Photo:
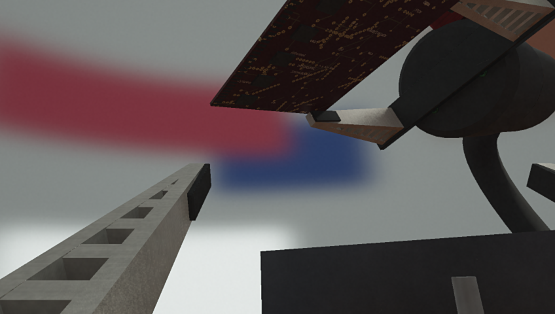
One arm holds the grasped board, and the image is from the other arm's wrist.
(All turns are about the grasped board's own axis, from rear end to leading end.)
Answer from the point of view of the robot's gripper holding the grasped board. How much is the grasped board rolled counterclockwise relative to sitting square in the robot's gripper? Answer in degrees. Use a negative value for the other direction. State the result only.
6

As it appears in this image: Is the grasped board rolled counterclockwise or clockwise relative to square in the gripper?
clockwise

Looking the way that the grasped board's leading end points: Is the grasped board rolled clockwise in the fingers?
no
